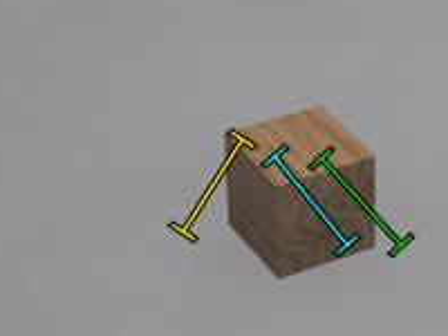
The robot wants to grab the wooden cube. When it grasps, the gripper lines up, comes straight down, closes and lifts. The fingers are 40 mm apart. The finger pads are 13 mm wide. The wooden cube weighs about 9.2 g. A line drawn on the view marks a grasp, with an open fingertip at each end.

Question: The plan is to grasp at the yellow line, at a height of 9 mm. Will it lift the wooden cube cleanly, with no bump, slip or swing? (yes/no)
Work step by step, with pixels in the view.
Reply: Open fingertips: (183, 231) and (242, 139)
Way in: clear.
The fingers overlap it by 16 mm from their tips.
They meet a corner or a slope.
That's too steep for friction to hold.
Answer: no
